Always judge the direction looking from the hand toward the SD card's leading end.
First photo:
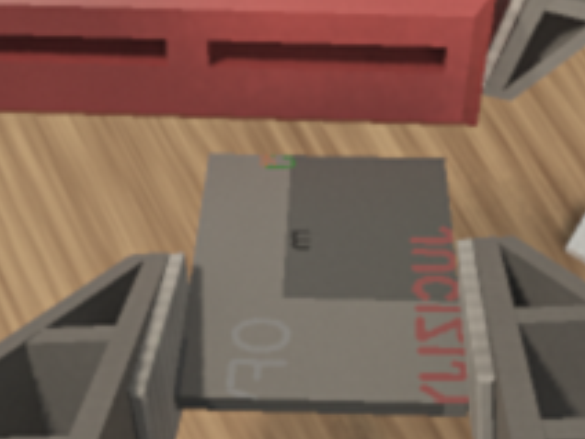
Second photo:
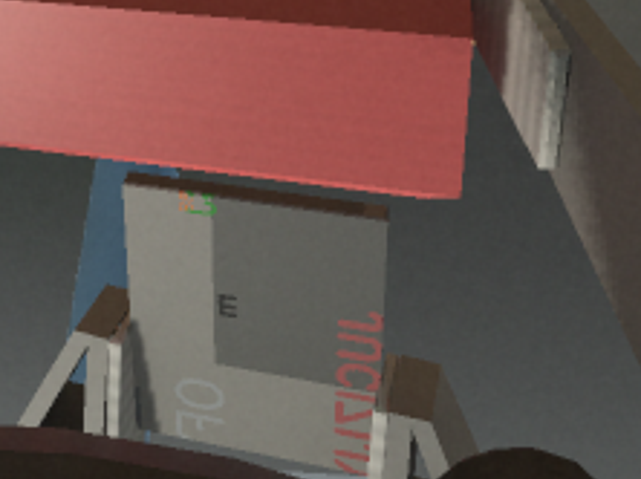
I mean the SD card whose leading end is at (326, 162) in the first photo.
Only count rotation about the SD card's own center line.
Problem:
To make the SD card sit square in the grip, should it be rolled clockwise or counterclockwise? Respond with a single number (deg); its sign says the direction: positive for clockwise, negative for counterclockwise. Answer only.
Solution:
-5
